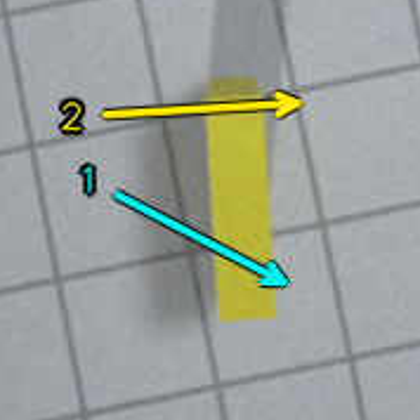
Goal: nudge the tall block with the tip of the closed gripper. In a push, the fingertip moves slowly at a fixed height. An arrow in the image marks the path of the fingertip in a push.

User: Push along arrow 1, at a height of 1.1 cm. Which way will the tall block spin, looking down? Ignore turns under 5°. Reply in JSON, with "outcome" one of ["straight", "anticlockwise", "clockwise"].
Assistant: {"outcome": "anticlockwise"}
